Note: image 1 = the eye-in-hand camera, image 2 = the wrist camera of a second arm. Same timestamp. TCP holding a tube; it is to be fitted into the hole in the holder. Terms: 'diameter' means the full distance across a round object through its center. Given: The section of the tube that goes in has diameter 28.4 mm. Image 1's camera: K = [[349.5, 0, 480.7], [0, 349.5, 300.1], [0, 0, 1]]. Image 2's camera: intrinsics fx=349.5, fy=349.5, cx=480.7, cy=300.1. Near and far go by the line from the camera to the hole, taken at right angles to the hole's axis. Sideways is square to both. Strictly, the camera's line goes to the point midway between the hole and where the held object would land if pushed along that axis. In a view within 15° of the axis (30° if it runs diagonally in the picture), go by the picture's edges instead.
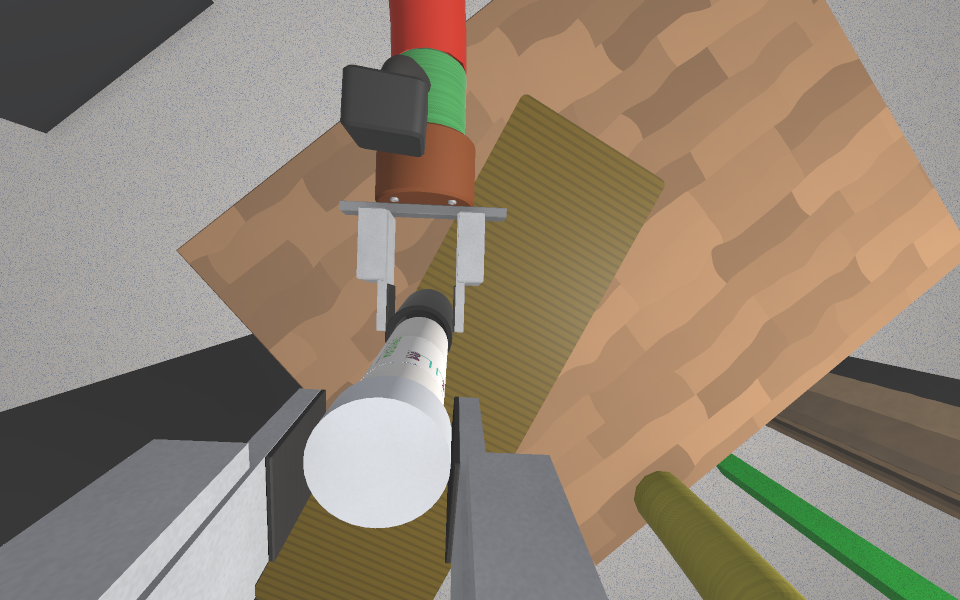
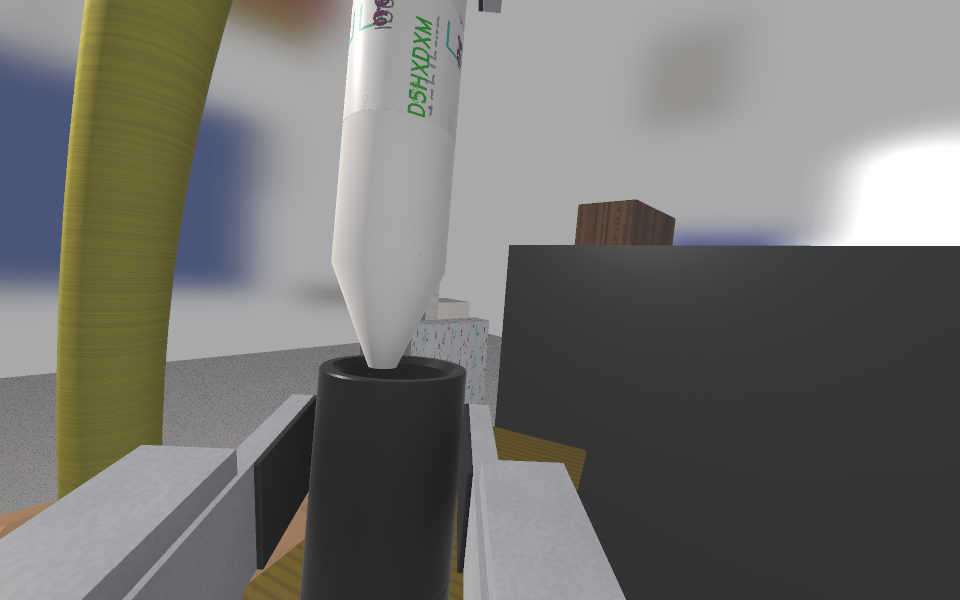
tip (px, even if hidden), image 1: (423, 331)
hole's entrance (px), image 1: (418, 338)
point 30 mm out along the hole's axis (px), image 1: (412, 355)
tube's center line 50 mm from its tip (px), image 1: (413, 361)
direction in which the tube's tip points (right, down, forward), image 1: [-0.07, -0.18, 0.98]
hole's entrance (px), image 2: (396, 365)
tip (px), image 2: (382, 366)
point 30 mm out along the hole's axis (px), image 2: (405, 256)
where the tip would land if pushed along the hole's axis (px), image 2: (382, 367)
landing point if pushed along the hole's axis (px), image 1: (424, 331)
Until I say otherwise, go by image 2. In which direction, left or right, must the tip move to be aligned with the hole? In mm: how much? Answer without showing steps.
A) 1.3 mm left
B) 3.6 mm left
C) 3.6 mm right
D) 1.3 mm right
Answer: C
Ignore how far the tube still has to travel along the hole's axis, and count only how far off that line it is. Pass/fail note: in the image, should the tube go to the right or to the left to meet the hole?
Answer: To the right
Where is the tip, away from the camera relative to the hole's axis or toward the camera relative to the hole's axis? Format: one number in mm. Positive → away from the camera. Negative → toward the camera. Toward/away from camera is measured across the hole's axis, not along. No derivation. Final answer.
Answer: -3.8
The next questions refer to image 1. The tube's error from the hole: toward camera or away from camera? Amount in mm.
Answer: Toward camera, 5.0 mm.
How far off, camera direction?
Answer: 5.0 mm too close to the camera.
